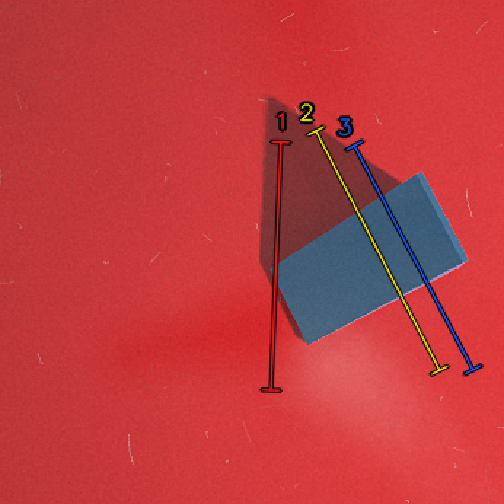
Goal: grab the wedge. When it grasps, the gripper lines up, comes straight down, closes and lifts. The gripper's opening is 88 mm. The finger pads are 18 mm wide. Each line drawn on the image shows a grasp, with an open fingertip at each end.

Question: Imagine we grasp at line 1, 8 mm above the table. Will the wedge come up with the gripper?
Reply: No
